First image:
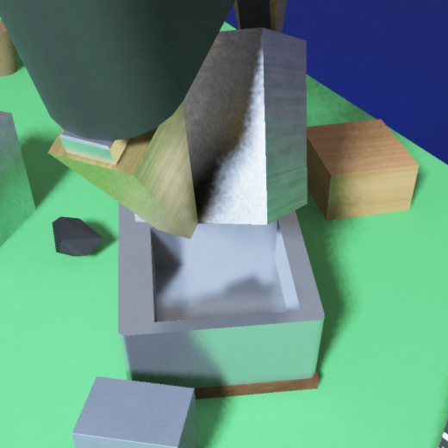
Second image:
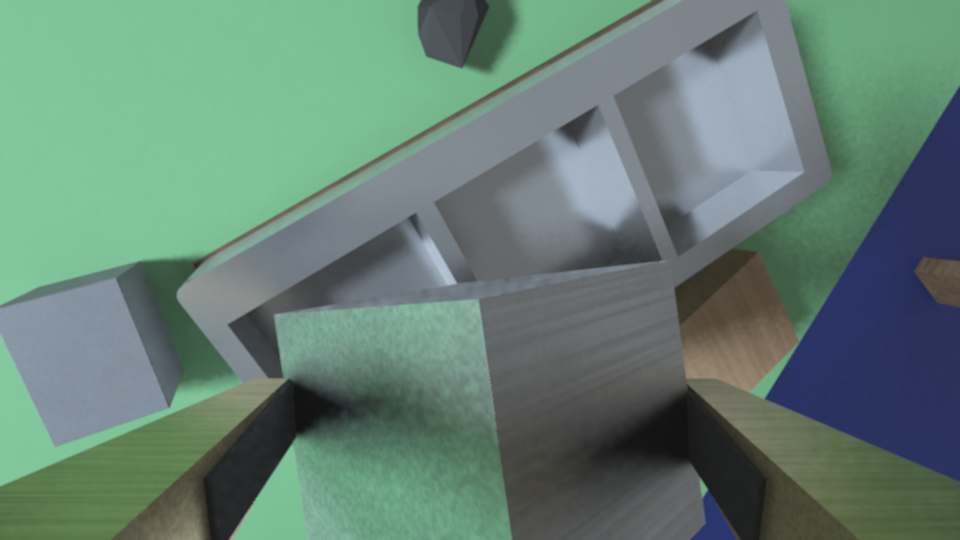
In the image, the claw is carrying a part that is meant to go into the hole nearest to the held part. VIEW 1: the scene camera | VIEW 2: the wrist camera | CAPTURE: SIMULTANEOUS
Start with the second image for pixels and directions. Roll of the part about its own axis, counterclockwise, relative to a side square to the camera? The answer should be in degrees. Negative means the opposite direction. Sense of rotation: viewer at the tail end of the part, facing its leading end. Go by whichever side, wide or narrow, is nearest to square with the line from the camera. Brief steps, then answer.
Across its leading end, its midline runs from (378, 296) to (409, 507)
Square to the camera, that would run from (412, 298) to (373, 516)
So it's rolled about 22° counterclockwise
So: 22
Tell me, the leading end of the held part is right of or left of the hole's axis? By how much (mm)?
Left, 1.5 mm
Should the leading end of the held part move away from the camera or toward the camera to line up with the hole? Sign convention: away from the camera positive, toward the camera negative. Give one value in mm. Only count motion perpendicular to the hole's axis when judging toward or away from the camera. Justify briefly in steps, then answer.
The second image: leading end at (394, 402), hole at (380, 350)
The first image: leading end at (225, 212), hole at (220, 266)
Let g be the gap along the axis, d the offset away from the second image's camera, and s the offset to the right in the second image
s ≈ -1.5 mm
In the second image it looks 11.5 mm out along the axis: 0.35 g + 0.94 d + 0.01 s = 11.5
In the first image it looks 18.8 mm out along the axis: 0.73 g - 0.06 d + 0.68 s = 18.8
Solving: g = 27.3 mm, d = 2.1 mm
So: -2.1
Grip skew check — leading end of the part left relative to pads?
Yes
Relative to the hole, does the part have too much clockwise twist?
Yes.
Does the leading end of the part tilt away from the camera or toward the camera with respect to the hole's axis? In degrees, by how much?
Away, 5°
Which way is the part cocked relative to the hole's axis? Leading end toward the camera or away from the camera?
Away
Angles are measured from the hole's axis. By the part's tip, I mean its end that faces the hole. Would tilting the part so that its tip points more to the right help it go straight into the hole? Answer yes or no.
yes
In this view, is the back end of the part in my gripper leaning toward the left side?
No
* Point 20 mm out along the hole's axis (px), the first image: (220, 225)
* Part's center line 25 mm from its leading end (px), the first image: (222, 137)
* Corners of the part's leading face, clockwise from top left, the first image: (135, 221), (193, 202), (307, 203), (267, 224)
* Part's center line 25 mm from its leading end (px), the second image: (473, 414)
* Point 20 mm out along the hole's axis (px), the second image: (392, 379)
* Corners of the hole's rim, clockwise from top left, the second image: (227, 324), (416, 212), (507, 371), (346, 480)
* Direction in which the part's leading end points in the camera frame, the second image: [-0.69, 0.08, 0.72]
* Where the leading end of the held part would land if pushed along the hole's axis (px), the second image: (377, 359)
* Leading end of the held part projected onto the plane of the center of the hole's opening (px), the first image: (225, 269)
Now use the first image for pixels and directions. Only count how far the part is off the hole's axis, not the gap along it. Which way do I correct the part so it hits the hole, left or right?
left
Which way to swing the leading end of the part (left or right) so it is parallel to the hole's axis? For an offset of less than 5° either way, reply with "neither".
neither
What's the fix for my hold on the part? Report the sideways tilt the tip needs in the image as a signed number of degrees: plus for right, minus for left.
-2°
